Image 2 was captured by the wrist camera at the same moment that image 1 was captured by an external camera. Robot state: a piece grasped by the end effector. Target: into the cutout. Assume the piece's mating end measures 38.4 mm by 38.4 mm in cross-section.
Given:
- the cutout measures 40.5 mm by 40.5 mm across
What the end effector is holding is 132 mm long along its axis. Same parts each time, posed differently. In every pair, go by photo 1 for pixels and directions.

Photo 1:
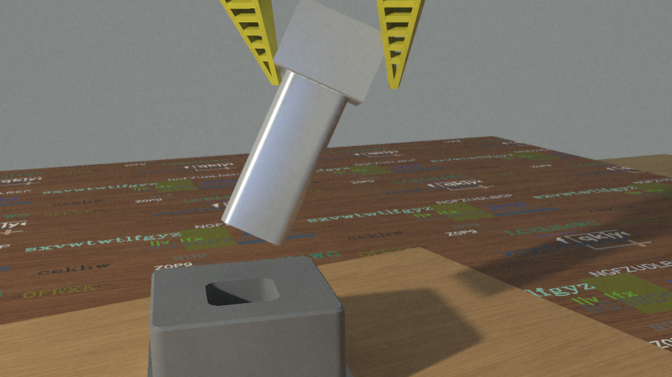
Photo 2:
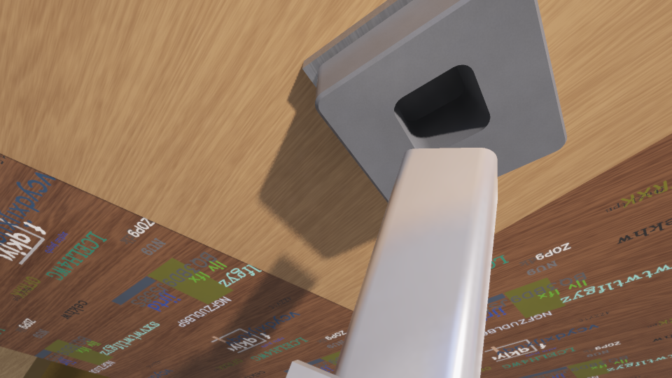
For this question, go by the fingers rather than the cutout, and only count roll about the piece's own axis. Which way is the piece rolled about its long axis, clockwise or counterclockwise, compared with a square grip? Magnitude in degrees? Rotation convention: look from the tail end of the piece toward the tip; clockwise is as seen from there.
23° counterclockwise
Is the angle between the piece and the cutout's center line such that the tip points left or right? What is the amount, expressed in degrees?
26° left
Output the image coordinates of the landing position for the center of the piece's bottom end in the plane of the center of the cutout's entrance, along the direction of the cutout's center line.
(256, 283)
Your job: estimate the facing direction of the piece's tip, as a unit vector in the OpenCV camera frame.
[-0.41, 0.91, 0.06]
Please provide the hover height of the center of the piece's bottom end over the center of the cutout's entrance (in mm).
33

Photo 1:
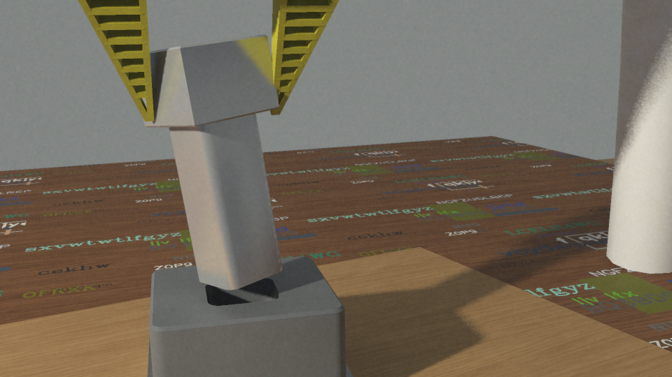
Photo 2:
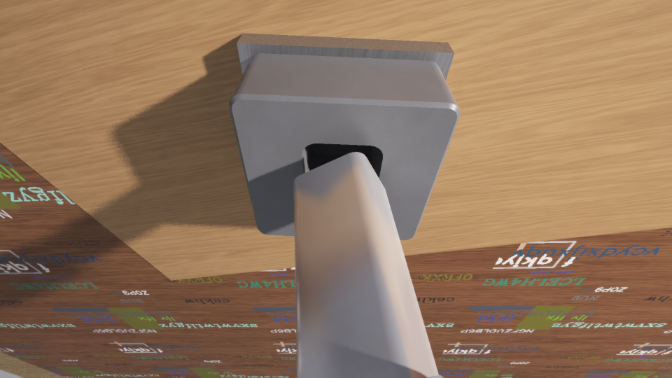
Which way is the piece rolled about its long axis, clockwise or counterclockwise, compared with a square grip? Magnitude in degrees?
27° counterclockwise
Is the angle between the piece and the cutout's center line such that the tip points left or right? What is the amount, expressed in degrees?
7° right
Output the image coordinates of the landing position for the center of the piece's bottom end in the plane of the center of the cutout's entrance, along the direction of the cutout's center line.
(241, 291)
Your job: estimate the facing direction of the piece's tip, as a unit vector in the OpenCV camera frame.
[0.15, 0.97, 0.21]
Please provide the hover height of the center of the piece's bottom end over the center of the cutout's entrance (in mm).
10
